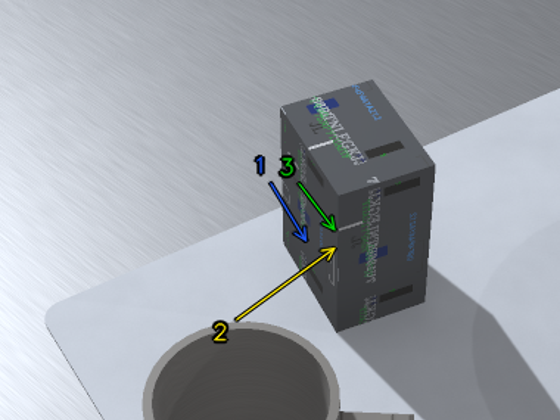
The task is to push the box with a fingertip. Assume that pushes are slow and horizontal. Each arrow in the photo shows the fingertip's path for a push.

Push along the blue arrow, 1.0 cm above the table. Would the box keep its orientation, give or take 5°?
No.
